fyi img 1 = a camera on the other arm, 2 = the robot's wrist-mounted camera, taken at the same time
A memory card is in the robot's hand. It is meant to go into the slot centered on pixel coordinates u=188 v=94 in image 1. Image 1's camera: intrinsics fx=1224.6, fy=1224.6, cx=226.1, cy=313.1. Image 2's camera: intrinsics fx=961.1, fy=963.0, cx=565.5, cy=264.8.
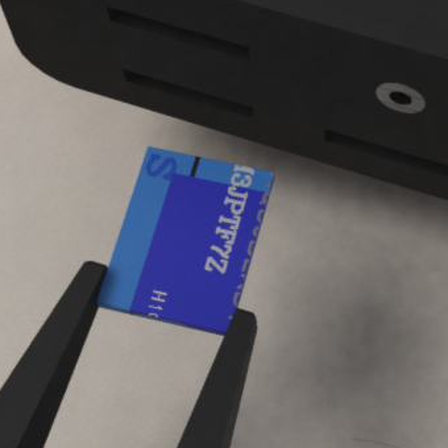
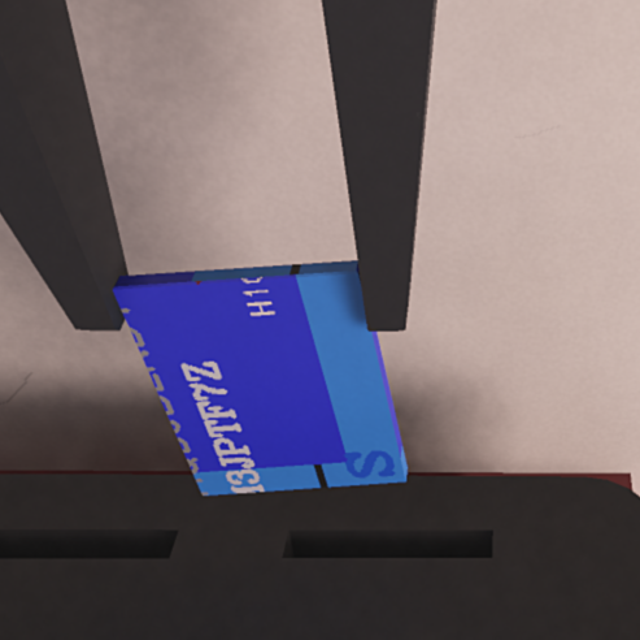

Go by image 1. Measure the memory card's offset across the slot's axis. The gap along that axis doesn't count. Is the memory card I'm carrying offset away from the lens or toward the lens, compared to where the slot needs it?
It's offset toward the lens.
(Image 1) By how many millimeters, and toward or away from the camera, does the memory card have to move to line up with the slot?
2.3 mm away from the camera.
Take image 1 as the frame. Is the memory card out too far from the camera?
No
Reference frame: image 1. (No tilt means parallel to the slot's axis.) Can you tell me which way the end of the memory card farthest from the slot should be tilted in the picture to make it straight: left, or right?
Left
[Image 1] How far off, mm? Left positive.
-8.8 mm
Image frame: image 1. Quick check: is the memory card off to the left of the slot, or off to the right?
It's off to the right.
